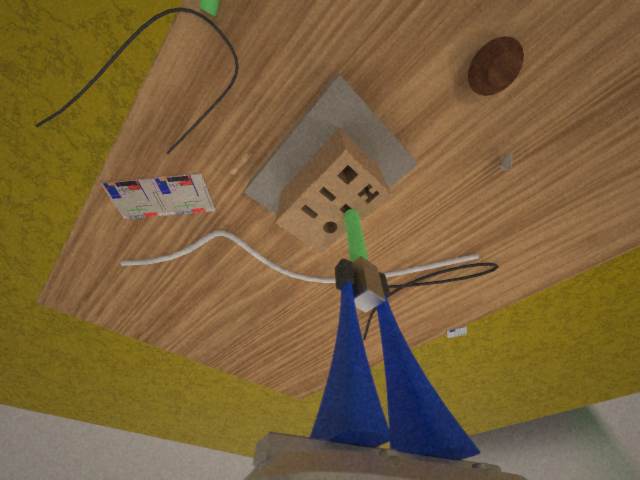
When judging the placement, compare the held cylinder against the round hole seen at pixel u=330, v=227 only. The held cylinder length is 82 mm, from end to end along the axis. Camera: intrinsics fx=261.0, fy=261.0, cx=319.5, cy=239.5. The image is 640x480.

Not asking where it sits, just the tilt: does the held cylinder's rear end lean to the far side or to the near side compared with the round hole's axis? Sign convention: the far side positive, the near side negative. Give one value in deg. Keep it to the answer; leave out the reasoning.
0.6
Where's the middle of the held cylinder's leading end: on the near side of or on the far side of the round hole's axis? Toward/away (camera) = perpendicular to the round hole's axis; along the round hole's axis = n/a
near side
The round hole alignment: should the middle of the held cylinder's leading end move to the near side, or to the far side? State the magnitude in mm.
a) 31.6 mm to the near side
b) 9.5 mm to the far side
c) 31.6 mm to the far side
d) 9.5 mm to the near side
b
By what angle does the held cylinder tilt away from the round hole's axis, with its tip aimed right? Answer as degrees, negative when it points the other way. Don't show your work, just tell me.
0.7
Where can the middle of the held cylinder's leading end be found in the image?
[351, 215]
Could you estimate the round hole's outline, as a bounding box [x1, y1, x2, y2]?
[323, 221, 337, 233]
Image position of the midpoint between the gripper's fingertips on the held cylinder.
[360, 271]
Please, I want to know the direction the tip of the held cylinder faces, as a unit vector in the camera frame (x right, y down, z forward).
[0.00, -0.63, 0.78]
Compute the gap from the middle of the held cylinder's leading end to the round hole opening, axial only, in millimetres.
1.2
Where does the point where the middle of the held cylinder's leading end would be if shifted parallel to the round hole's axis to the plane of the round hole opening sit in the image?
[351, 214]
